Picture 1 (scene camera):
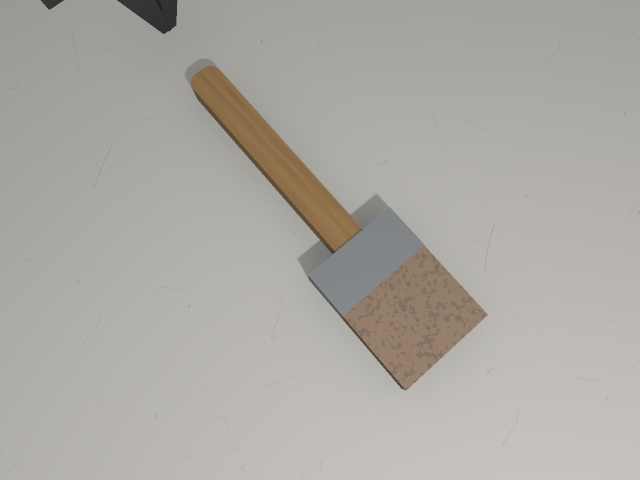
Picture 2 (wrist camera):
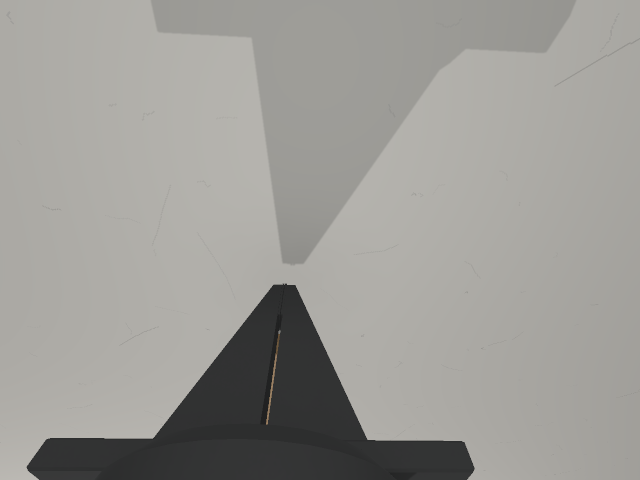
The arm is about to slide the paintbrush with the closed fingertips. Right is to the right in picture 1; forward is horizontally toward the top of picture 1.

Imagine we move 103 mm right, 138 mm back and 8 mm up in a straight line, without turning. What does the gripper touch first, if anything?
The paintbrush
